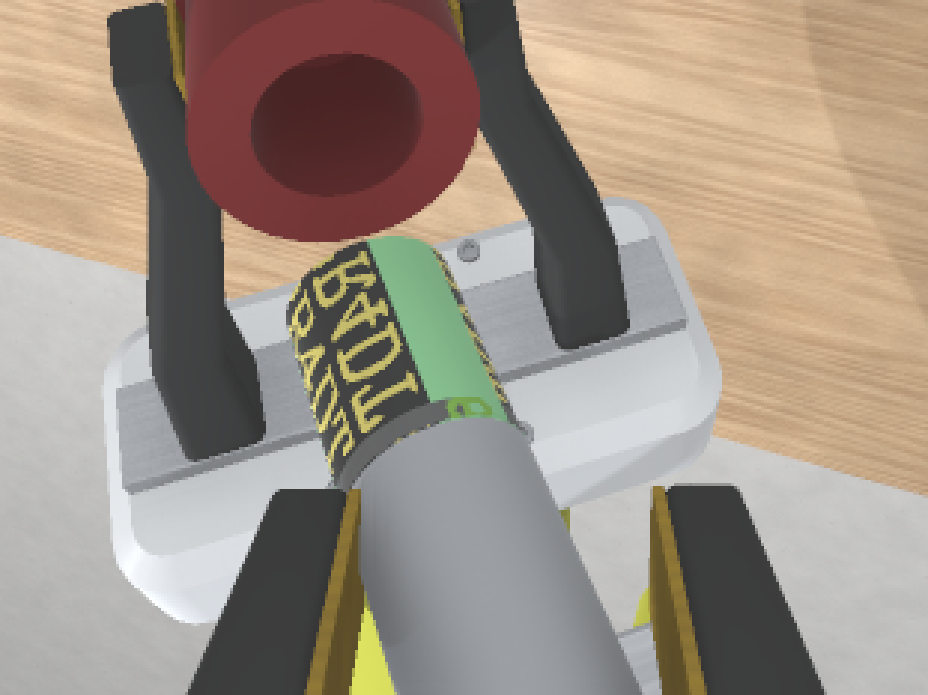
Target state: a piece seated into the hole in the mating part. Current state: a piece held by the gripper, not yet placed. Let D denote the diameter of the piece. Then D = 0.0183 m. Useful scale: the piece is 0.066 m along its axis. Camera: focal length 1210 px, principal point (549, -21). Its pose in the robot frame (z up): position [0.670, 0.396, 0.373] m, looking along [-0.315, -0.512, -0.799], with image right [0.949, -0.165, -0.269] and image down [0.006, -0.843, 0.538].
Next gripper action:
Swing the piece's tail end 6.8 deg left and 5.3 deg closer to the camera, pivoting on its tip. Shift the piece 15 mm closer to the camera. Then slide it straight in.
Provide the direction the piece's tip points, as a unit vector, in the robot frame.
[-0.61, 0.10, -0.79]
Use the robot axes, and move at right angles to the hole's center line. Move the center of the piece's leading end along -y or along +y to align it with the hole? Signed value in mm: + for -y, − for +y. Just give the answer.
-15
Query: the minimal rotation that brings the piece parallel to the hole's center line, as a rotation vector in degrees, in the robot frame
[-5, -6, 3]
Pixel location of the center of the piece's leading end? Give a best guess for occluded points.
(369, 297)
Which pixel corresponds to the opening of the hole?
(338, 126)
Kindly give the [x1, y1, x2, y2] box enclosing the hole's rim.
[250, 53, 423, 196]
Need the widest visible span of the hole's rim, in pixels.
175 px
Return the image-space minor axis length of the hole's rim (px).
140 px
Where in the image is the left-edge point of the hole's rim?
(251, 145)
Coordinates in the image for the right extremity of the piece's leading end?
(448, 269)
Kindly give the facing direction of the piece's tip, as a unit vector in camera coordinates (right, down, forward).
[-0.38, -0.51, 0.77]
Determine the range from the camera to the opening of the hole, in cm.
13.8 cm
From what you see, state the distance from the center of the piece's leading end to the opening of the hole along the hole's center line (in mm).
12 mm
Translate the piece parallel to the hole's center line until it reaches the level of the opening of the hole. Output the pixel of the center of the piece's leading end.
(355, 228)
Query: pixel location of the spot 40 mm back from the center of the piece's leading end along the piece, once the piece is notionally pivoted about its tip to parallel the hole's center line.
(436, 633)
